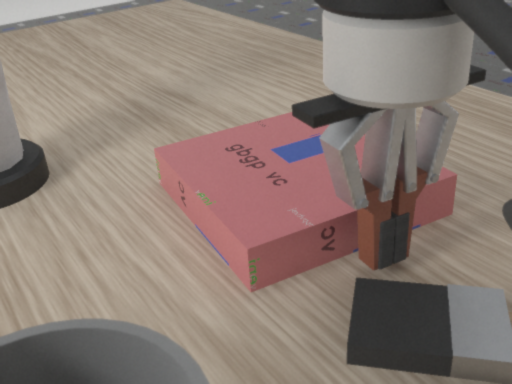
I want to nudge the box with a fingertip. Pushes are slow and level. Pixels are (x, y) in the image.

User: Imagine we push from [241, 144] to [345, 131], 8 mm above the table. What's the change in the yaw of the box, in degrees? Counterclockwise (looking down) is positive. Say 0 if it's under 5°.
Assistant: -13
